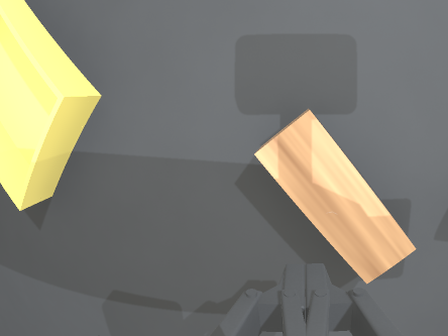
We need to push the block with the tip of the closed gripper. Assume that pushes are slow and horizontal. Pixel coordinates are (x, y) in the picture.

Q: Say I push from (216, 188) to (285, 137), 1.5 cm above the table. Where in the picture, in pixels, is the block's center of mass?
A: (339, 198)

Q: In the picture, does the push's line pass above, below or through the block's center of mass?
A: Above it

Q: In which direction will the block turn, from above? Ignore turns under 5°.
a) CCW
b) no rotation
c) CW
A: c
